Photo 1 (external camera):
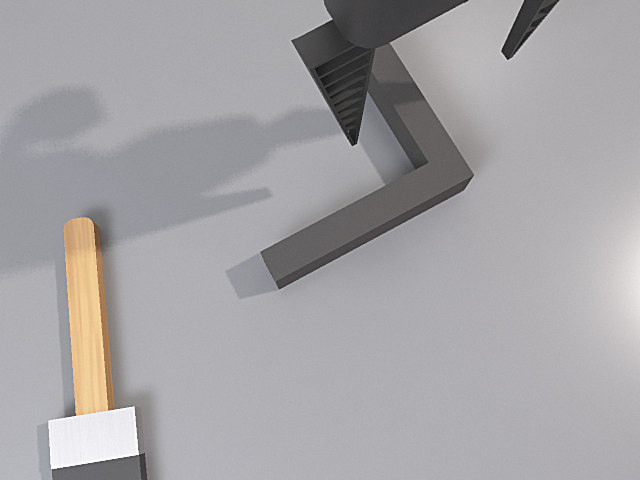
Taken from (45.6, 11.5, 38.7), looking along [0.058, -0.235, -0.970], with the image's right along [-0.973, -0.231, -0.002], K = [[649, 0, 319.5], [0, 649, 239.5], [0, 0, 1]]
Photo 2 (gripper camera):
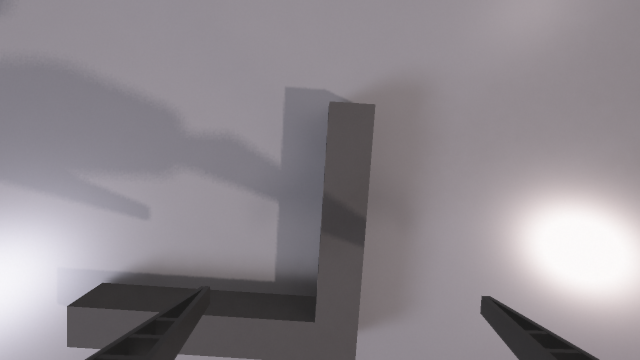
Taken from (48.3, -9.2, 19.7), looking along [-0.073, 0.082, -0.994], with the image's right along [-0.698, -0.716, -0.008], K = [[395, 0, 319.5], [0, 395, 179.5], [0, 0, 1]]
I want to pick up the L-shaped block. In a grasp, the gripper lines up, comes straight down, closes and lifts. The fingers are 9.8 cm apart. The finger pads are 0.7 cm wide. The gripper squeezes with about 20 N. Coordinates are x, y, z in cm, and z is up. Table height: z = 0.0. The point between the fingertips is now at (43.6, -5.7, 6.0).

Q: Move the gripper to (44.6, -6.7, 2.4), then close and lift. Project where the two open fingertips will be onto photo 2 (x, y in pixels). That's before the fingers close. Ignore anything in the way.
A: (232, 232) and (449, 239)

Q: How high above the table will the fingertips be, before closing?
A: 2.4 cm

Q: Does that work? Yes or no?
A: Yes

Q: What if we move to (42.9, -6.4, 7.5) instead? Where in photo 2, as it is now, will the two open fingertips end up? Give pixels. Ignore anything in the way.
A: (225, 313) and (529, 323)

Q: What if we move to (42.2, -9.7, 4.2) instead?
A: (316, 232) and (560, 240)
